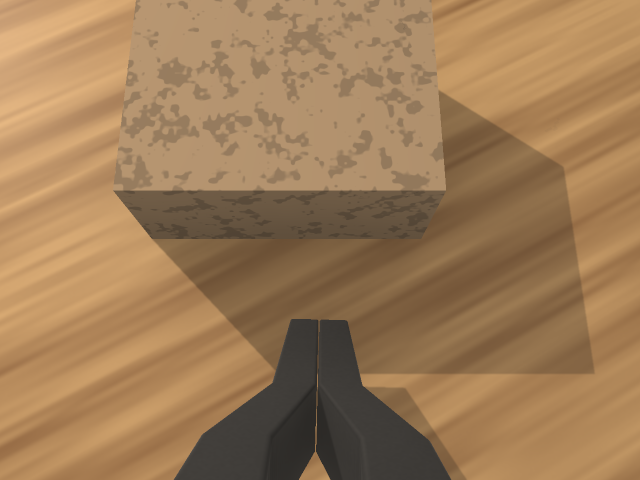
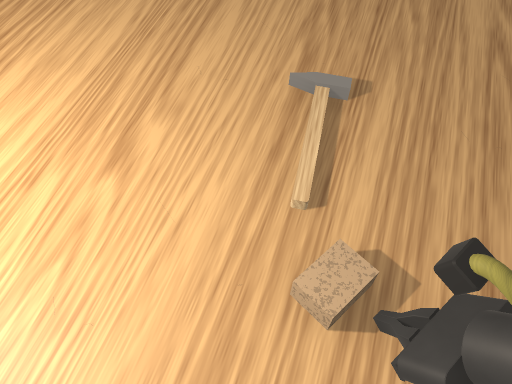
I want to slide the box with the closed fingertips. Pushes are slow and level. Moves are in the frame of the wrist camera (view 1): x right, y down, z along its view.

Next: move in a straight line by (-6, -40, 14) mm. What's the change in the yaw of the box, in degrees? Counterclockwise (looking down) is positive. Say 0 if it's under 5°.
0

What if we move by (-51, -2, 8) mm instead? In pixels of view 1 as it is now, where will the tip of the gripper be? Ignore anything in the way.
(108, 338)

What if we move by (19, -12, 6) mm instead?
(397, 296)

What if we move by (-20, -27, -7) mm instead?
(227, 234)

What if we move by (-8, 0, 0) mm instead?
(284, 351)
